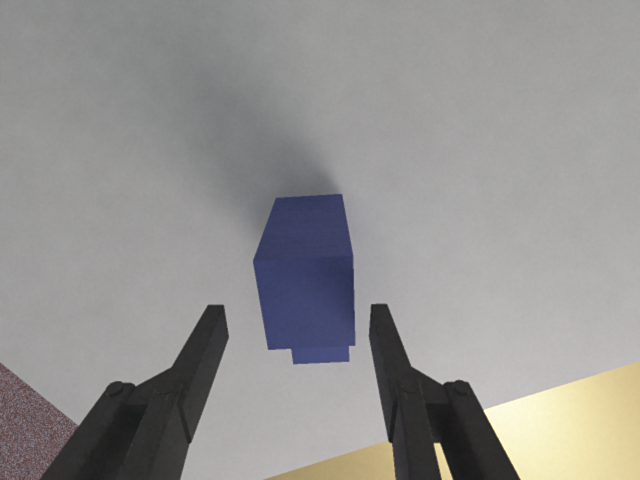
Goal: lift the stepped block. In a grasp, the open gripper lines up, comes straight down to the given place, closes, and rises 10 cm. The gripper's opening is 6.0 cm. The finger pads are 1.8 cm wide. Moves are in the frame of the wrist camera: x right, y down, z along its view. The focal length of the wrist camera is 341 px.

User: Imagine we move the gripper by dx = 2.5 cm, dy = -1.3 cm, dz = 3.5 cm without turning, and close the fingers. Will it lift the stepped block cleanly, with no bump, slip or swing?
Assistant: No

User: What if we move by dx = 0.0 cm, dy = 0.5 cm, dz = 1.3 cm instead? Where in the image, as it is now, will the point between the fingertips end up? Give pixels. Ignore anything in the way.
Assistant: (299, 325)

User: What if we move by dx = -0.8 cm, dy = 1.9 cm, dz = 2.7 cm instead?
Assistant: (285, 345)

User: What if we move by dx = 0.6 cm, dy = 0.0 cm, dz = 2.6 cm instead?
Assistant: (314, 308)

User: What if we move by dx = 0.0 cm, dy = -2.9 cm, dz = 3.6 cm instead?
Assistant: (302, 249)

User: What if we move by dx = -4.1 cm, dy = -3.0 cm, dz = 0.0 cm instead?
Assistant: (200, 248)

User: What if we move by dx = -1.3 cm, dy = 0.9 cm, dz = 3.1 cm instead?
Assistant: (277, 324)

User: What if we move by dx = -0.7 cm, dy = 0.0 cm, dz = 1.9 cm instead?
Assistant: (286, 311)

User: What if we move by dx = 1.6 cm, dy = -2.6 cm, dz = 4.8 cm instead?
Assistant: (331, 254)
